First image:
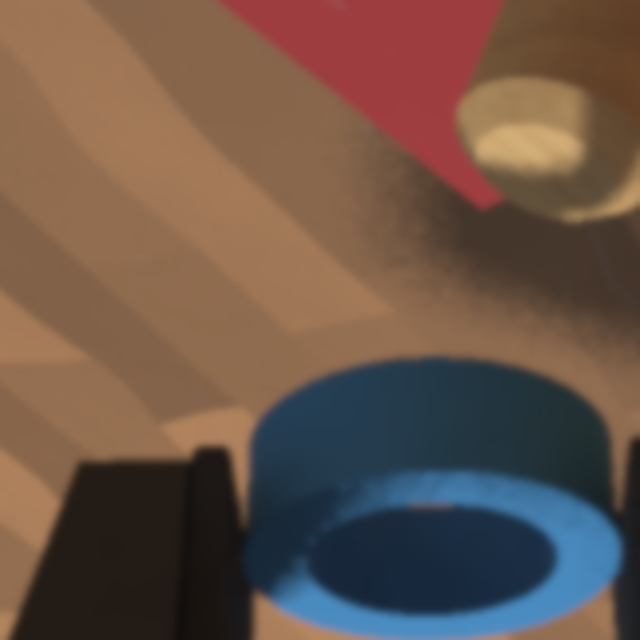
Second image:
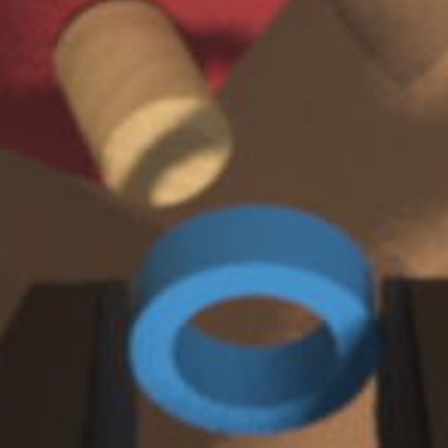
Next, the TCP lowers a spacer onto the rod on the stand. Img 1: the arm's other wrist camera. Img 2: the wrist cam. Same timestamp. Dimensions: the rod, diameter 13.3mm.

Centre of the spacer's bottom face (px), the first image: (430, 448)
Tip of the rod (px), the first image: (546, 173)
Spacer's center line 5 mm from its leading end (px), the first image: (432, 526)
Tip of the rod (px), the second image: (173, 166)
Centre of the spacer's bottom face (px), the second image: (254, 292)
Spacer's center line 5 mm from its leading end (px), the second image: (254, 334)
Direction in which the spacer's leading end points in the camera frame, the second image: [0.00, -0.62, 0.79]
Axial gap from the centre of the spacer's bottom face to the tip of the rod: 2.0 cm
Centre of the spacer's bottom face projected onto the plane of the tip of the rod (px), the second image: (181, 153)
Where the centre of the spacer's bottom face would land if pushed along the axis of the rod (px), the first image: (532, 182)
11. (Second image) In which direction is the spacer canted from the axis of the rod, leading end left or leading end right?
Right
